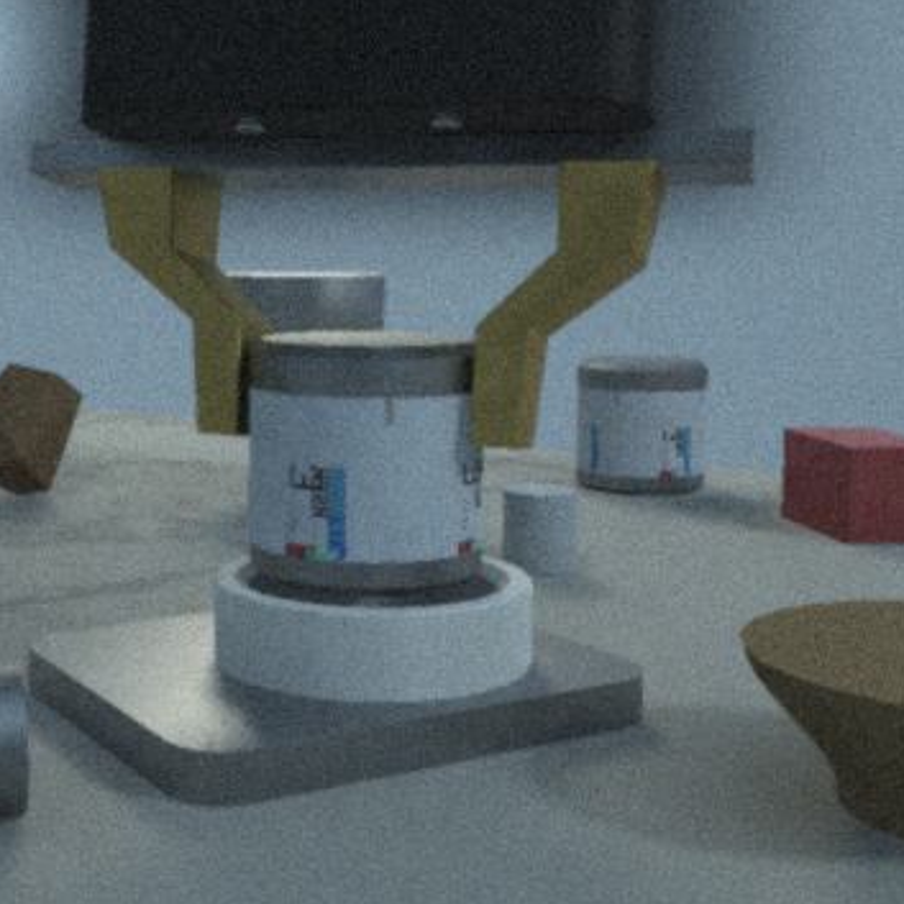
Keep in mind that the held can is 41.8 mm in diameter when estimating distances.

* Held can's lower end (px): (364, 572)
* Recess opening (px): (371, 574)
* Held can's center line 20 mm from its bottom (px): (365, 462)
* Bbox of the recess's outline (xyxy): [247, 549, 498, 604]
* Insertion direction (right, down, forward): [0.00, 0.99, 0.10]
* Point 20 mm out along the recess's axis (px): (372, 464)
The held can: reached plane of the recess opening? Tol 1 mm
Yes
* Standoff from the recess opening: 0.2 mm
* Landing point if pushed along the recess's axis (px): (364, 573)
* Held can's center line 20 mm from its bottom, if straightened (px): (365, 462)
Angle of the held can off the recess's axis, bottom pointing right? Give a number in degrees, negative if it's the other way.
-0.2
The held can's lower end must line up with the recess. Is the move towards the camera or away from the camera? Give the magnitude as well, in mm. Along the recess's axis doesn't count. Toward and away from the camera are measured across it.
0.8 mm towards
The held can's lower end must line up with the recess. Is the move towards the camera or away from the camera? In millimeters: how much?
0.8 mm towards
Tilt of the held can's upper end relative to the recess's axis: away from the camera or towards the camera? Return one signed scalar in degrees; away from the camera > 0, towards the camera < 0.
-0.1
